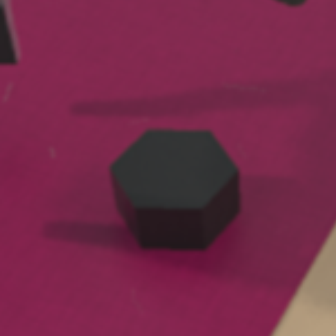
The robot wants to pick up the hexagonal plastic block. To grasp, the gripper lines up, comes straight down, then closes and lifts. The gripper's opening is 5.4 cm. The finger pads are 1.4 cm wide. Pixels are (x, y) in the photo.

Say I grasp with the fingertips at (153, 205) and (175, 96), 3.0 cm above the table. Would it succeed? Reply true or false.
false
